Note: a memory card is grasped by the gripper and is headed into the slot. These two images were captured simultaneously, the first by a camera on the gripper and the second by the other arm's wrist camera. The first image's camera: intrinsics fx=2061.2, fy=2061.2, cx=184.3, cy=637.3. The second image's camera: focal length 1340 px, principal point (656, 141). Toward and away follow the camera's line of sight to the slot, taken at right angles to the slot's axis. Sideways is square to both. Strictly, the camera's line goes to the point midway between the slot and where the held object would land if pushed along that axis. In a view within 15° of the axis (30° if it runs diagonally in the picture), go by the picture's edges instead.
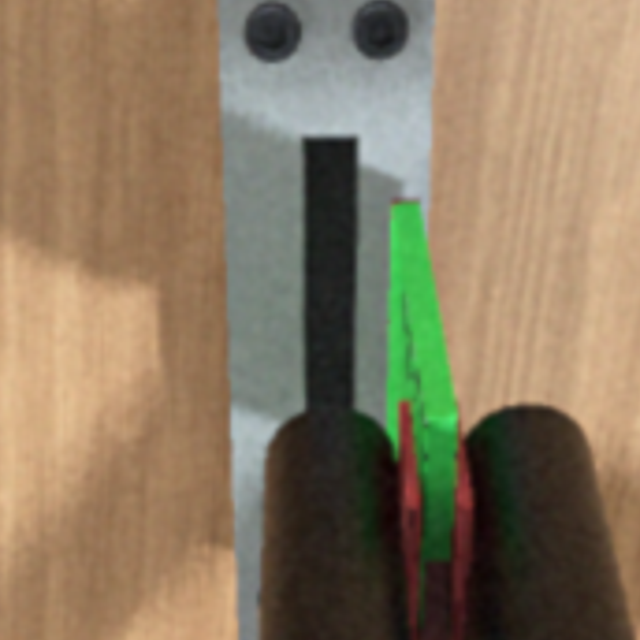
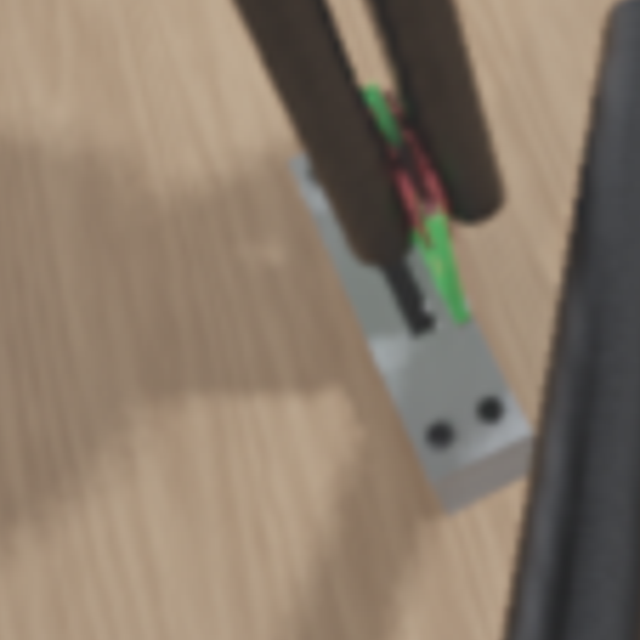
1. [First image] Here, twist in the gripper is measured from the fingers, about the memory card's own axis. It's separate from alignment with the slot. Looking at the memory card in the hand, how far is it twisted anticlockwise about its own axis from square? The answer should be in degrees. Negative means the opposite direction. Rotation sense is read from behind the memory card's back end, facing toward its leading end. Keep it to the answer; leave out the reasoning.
0
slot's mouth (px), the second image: (394, 266)

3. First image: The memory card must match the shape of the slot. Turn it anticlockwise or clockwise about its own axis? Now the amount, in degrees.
0 degrees
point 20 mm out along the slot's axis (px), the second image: (365, 199)

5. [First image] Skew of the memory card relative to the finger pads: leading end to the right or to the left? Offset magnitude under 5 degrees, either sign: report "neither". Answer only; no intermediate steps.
neither

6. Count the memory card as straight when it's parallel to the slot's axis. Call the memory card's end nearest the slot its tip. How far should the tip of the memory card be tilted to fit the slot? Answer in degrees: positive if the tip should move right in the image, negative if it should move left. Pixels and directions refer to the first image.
+2°

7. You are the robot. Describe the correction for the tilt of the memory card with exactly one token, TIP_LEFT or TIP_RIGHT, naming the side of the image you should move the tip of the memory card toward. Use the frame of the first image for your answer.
TIP_RIGHT
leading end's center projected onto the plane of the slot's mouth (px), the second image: (435, 265)
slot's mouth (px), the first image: (330, 293)
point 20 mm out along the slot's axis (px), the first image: (333, 418)

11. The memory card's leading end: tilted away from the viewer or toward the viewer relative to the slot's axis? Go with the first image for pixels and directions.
toward

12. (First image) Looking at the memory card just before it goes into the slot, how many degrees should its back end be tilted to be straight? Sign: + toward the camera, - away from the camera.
+2°
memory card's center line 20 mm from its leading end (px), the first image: (421, 474)
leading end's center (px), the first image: (401, 337)

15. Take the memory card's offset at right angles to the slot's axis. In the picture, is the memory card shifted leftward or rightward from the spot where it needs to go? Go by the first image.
It's shifted rightward.
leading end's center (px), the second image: (433, 260)
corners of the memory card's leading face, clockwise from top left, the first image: (391, 198), (419, 197), (411, 465), (385, 466)
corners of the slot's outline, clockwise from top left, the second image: (351, 207), (376, 196), (439, 327), (412, 340)
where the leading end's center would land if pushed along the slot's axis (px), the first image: (400, 327)

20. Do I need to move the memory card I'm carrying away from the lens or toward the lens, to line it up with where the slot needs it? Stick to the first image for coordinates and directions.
I need to move it toward the lens.
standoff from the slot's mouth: 0.002 m
